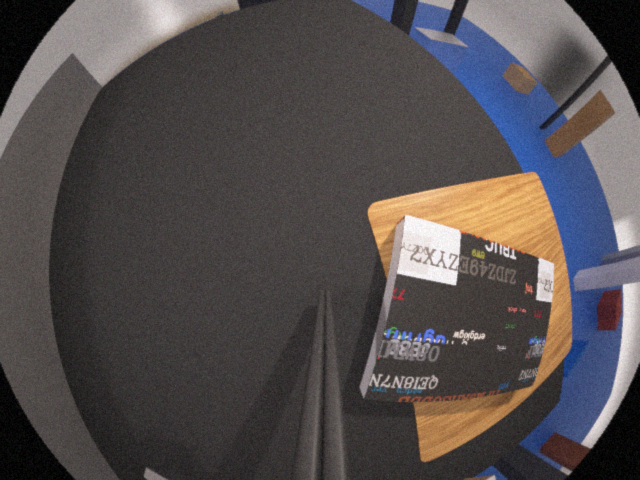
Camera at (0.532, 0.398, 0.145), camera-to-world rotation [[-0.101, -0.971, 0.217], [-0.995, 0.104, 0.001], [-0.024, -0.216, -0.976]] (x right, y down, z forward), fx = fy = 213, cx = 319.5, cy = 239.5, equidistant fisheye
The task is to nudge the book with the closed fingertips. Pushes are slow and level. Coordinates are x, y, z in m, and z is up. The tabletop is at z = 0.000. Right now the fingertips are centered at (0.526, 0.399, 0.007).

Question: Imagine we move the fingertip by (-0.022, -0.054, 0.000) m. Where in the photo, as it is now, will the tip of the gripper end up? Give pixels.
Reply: (408, 316)

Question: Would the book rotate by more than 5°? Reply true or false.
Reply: false
